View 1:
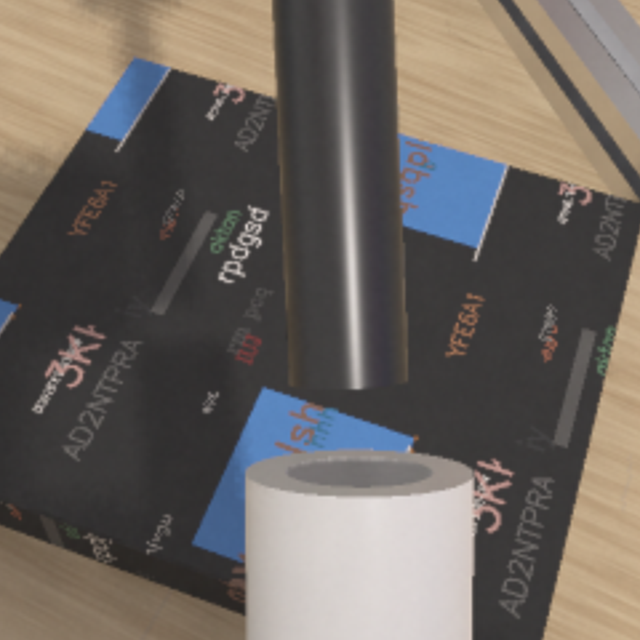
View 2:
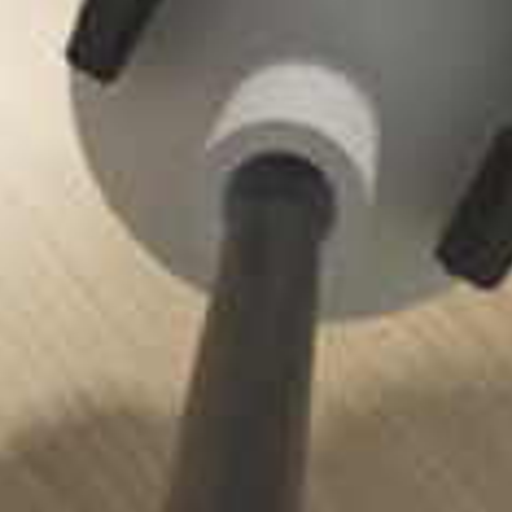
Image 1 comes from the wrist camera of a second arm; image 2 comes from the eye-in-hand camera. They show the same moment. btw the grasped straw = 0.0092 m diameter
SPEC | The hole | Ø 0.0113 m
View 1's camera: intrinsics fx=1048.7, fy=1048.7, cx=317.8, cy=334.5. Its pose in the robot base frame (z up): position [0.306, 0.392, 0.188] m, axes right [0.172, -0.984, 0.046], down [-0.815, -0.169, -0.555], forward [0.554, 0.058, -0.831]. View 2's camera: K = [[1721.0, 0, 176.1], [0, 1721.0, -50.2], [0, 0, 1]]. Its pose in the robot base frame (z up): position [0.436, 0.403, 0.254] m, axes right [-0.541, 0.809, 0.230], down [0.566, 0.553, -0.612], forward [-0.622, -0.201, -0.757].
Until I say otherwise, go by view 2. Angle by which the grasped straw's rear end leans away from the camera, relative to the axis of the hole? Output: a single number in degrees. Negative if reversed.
1
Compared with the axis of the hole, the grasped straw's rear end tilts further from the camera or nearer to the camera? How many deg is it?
further, 1°
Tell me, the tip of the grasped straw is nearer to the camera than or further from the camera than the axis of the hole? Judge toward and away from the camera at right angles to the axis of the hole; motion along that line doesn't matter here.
further
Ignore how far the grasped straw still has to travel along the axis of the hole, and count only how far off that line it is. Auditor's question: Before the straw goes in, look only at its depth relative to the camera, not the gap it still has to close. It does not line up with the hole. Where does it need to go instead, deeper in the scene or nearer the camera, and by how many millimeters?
Nearer the camera, 1.6 mm
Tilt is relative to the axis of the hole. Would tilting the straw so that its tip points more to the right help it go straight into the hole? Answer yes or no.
yes
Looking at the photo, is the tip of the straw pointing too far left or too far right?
It's pointing too far left.
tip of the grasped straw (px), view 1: (348, 381)
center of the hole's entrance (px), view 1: (359, 471)
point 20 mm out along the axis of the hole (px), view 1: (359, 207)
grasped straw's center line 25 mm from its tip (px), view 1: (335, 53)
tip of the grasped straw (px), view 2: (272, 246)
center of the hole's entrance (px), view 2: (278, 207)
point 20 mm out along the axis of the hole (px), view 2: (258, 276)
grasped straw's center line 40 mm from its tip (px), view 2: (241, 444)
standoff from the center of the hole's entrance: 6.7 mm
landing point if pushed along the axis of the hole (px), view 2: (278, 224)
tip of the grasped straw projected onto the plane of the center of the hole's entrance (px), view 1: (348, 467)
